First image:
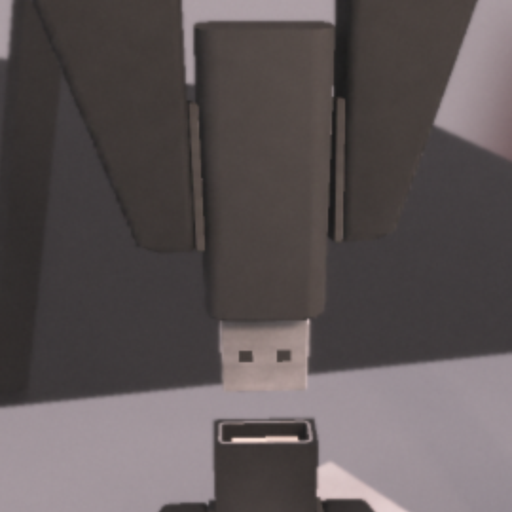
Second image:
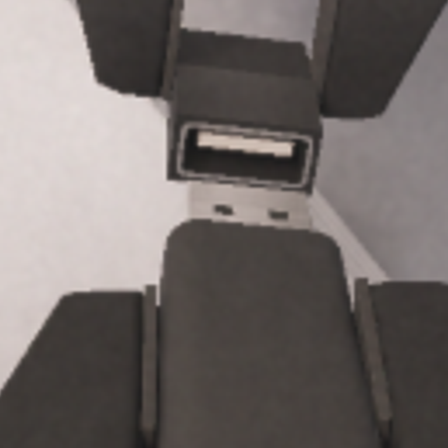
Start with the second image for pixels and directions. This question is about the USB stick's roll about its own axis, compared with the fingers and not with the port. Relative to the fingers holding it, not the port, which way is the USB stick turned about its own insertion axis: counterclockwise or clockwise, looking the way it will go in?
Clockwise

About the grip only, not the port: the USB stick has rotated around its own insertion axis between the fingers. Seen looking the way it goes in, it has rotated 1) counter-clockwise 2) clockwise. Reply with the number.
2

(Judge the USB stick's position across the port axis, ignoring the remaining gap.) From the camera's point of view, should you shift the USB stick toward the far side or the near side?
The near side
